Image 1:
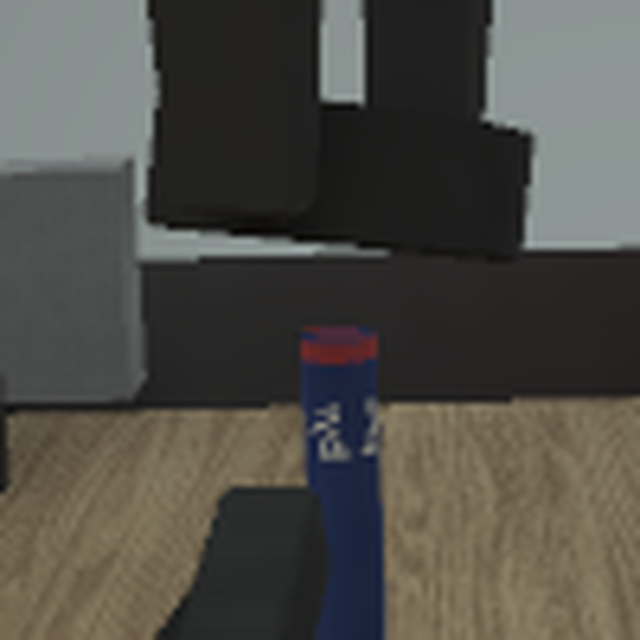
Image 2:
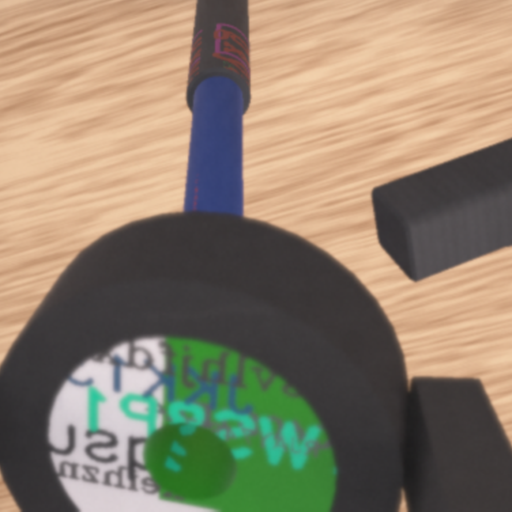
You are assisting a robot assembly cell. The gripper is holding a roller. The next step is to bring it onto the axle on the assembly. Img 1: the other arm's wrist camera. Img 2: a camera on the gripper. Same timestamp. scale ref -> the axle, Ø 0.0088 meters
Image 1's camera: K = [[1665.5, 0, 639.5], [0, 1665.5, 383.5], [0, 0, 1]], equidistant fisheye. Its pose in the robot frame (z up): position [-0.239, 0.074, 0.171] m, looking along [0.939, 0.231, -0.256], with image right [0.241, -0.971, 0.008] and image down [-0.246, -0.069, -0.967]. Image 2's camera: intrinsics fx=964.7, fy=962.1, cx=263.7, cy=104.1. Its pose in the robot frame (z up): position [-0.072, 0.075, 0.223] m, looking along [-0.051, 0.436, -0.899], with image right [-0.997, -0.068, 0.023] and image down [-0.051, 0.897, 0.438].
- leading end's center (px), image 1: (332, 244)
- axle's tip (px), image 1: (337, 334)
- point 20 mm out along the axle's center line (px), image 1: (332, 157)
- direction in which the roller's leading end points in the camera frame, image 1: [-0.11, 0.99, 0.07]
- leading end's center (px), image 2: (220, 373)
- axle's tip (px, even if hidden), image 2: (208, 315)
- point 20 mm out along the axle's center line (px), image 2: (203, 437)
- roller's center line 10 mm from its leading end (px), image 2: (199, 433)
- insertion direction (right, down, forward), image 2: [-0.02, -0.44, 0.90]
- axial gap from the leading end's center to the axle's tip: 10.6 mm
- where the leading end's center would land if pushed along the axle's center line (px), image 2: (221, 313)
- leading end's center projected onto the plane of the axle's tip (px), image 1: (335, 337)

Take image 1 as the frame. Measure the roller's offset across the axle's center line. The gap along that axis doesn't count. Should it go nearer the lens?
No

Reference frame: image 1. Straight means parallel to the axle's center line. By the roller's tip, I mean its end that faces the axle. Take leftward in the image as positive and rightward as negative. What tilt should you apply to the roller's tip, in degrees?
-8°

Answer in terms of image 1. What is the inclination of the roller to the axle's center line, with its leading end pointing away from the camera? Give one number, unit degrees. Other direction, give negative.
-9

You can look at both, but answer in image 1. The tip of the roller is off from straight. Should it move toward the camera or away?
away

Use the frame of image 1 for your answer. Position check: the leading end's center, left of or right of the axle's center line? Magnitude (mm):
left, 0.3 mm

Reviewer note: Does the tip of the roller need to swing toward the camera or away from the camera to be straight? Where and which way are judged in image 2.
The tip needs to swing 3° toward the camera.

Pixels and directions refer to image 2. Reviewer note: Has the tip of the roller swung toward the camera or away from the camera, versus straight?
The tip has swung 3° away from the camera.

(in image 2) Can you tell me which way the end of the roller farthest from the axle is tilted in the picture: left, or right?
Left

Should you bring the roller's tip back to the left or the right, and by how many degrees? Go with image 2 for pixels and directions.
The left, 12°
